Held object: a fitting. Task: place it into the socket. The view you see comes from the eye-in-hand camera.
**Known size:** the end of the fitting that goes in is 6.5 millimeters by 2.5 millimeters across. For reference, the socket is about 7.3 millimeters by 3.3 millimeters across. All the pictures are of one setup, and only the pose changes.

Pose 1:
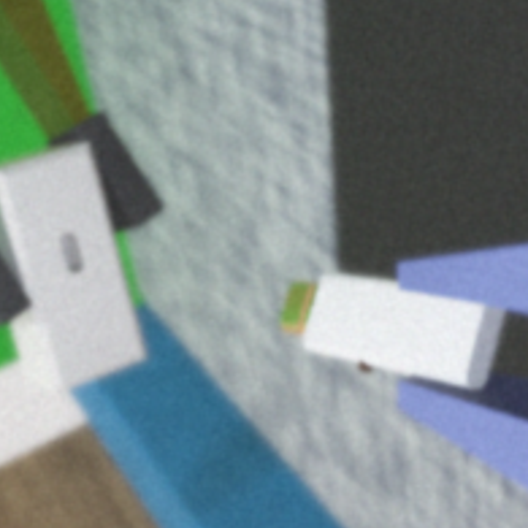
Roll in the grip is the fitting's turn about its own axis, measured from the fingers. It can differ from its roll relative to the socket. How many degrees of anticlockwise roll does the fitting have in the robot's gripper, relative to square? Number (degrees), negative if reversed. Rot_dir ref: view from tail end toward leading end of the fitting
-20
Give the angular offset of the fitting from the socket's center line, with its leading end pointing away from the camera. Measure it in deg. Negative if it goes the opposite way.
-3
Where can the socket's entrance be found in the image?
[72, 252]

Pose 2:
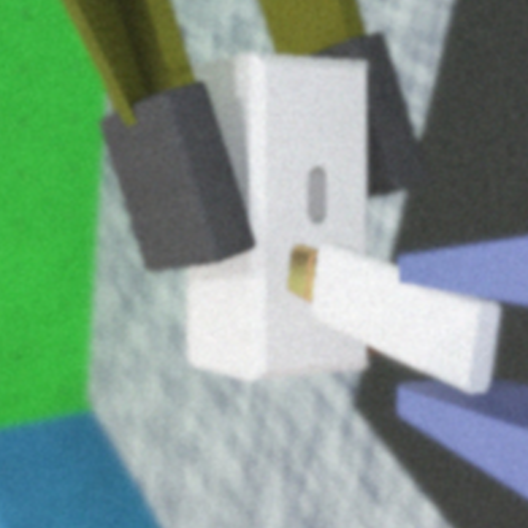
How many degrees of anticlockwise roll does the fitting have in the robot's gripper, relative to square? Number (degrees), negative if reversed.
-1
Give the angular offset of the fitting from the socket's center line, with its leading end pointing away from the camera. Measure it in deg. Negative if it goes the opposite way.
+1
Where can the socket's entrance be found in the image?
[319, 195]

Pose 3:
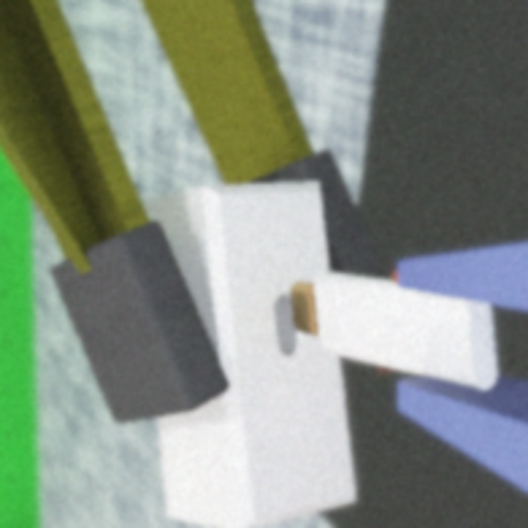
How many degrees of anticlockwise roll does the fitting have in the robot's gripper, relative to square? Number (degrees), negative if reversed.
+7
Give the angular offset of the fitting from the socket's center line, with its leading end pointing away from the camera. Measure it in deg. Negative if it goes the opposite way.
+7
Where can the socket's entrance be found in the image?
[287, 325]

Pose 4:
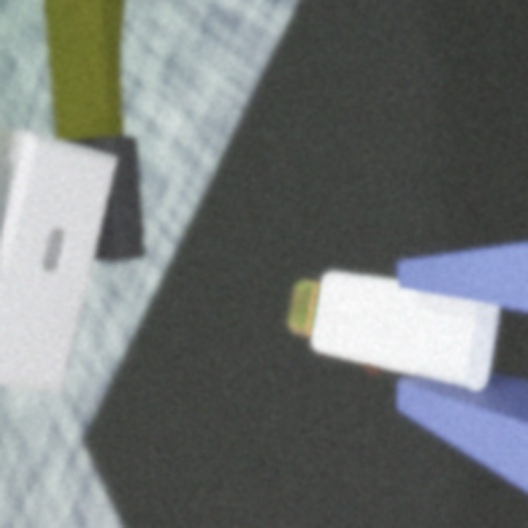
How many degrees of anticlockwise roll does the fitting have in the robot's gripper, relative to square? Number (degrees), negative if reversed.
-12
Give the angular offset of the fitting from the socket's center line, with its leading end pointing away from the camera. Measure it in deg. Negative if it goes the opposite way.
+14
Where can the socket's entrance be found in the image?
[55, 250]

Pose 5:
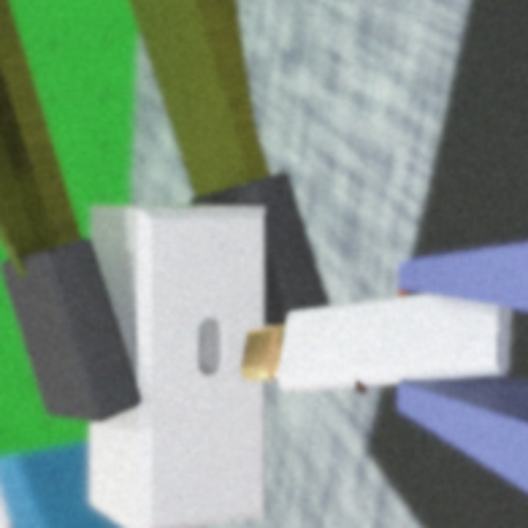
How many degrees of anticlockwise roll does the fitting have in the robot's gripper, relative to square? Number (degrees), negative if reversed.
-30
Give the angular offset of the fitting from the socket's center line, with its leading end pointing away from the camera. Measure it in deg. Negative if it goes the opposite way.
-18
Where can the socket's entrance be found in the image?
[210, 346]
